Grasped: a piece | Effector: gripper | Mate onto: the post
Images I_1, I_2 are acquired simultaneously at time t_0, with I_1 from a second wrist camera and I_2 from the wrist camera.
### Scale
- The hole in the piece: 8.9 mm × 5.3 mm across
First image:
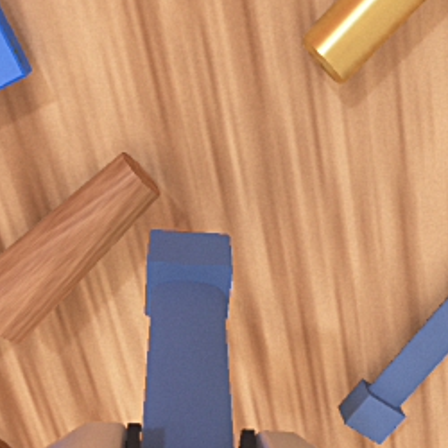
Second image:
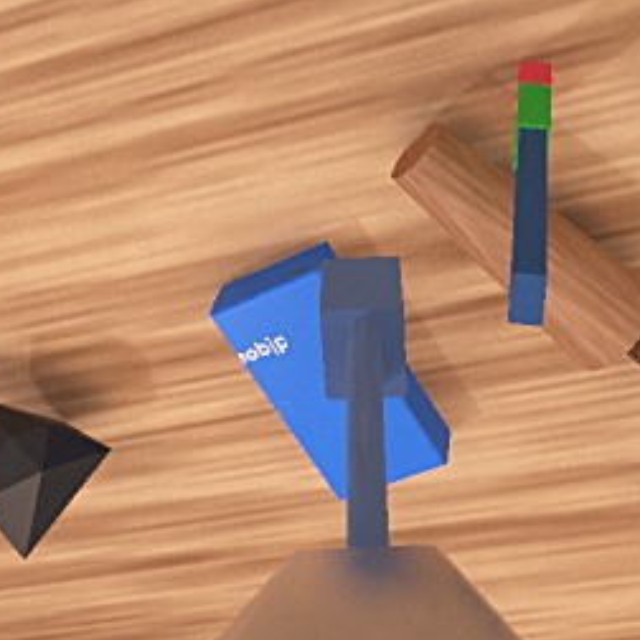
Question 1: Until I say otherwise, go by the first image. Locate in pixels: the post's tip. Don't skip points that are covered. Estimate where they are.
[182, 367]
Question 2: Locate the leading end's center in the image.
[187, 258]
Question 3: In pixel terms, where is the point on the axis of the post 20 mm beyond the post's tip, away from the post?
[185, 418]
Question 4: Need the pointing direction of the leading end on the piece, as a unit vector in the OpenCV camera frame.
[0.01, -0.62, 0.78]
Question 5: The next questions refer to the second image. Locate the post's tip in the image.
[527, 299]
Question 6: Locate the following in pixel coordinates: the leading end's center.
[363, 299]
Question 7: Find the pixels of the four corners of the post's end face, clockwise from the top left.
[512, 272], [547, 276], [542, 326], [507, 322]
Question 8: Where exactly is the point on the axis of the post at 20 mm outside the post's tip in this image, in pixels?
[524, 395]
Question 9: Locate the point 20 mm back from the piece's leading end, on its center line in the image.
[365, 396]
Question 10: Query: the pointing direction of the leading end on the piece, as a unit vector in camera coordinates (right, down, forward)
[-0.01, -0.39, 0.92]
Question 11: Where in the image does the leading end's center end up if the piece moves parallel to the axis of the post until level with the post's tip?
[364, 294]
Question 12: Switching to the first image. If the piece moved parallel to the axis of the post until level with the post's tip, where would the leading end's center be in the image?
[187, 255]
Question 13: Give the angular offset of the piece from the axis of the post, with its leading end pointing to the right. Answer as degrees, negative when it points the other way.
3
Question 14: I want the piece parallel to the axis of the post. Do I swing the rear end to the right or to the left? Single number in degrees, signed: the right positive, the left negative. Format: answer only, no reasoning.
3
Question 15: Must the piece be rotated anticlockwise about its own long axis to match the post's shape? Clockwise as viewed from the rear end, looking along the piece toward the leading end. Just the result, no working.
no
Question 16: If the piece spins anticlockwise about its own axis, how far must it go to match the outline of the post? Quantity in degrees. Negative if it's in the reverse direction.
-4
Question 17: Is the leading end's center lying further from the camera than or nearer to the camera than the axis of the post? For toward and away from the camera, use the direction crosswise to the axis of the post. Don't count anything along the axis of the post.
nearer
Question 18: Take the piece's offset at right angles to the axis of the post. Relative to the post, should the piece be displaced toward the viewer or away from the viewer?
Away from the viewer
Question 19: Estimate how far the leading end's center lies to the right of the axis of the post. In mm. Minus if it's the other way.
2.7
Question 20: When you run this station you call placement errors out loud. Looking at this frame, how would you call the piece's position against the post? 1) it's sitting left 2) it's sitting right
2
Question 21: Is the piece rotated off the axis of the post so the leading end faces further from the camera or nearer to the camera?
nearer
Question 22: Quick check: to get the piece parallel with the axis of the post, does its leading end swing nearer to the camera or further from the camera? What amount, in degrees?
further, 9°
